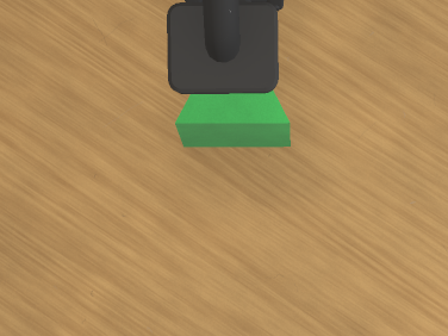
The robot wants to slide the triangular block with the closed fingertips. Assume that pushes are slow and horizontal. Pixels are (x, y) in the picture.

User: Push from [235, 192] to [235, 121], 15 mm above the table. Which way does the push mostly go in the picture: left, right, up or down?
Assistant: up

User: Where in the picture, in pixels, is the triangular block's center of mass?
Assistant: [235, 99]

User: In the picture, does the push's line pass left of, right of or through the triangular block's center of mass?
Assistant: Through it

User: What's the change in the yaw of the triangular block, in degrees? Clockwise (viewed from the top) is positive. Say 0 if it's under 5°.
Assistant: 0
